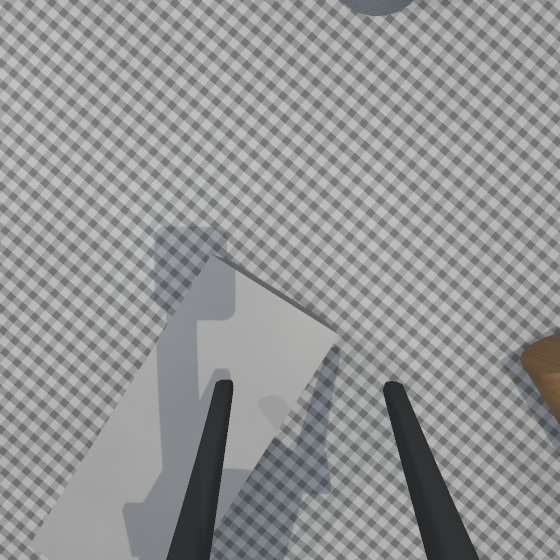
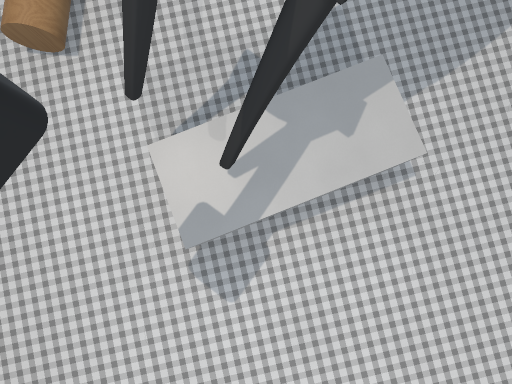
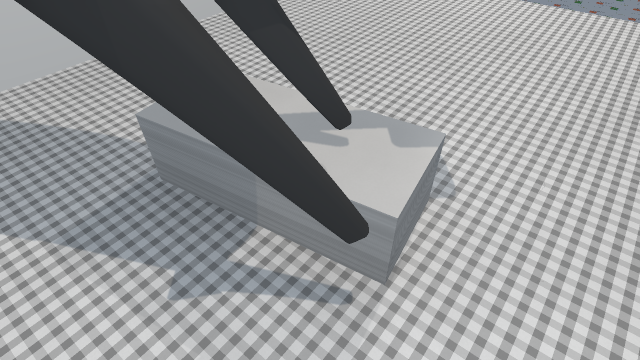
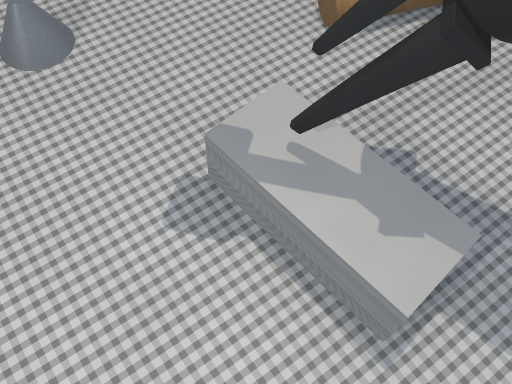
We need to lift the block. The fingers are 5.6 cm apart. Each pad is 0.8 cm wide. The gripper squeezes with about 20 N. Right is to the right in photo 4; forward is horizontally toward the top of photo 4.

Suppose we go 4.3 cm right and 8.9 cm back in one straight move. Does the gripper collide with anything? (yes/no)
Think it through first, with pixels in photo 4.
Path of the gripper's tip: (306, 86) to (404, 227)
Height above the table: 5.8 cm to 5.8 cm
Nothing is in the way.
Answer: no
